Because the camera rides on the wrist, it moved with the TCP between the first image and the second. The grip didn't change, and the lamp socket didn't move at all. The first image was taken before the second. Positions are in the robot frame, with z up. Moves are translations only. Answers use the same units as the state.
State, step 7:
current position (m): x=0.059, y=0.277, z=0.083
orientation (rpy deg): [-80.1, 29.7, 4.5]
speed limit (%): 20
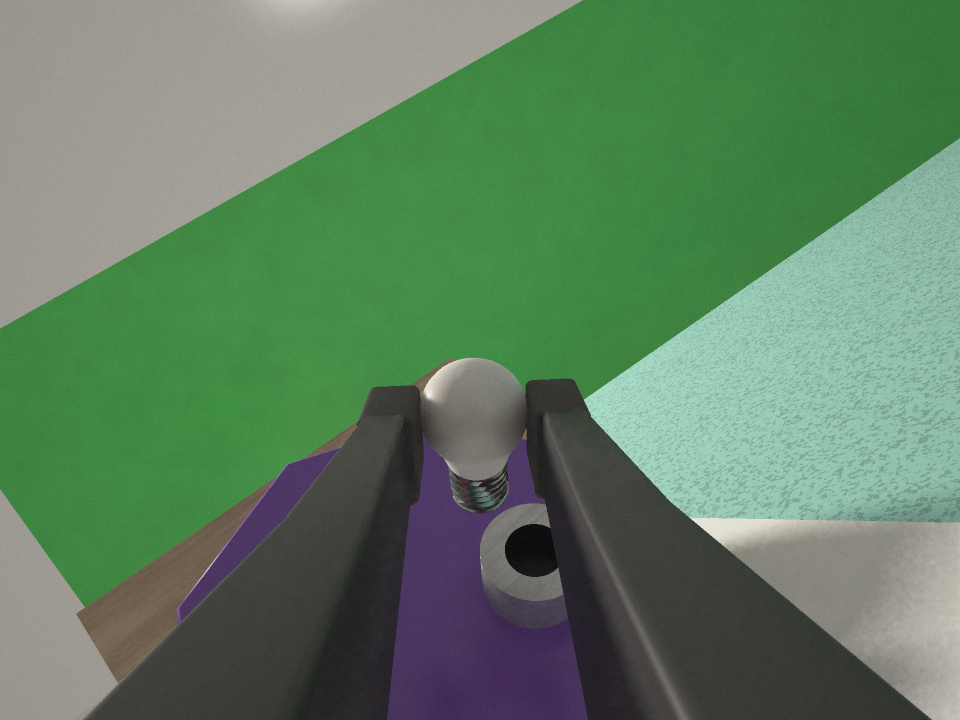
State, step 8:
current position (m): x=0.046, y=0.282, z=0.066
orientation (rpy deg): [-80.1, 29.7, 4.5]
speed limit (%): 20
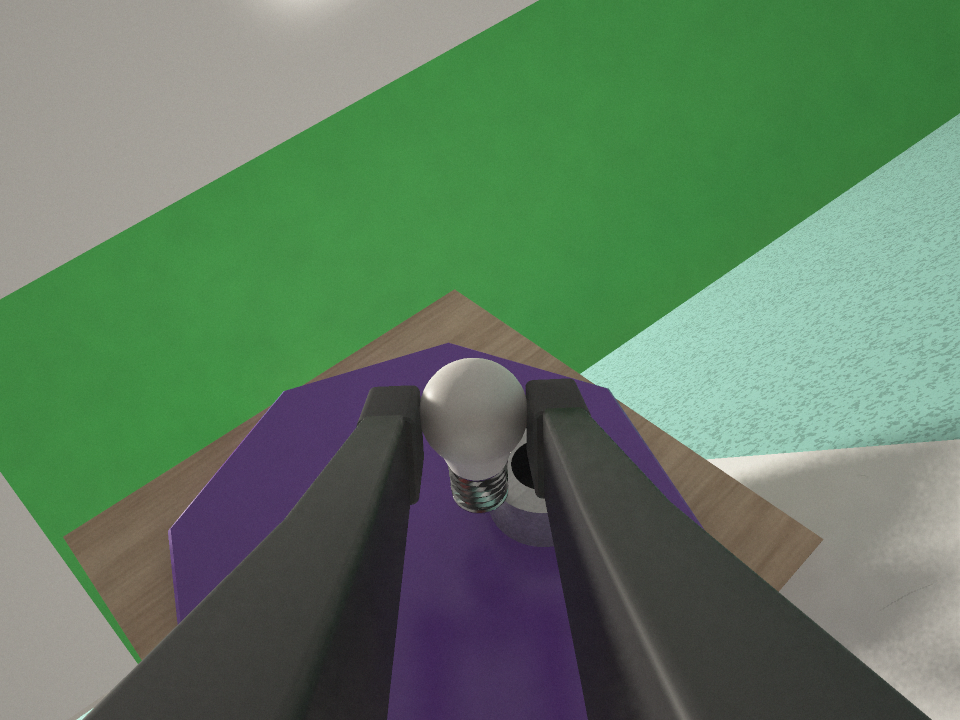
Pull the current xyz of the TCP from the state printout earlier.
x=0.046, y=0.282, z=0.066
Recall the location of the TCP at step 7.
x=0.059, y=0.277, z=0.083
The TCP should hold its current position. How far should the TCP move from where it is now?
x=0.000, y=0.000, z=0.000
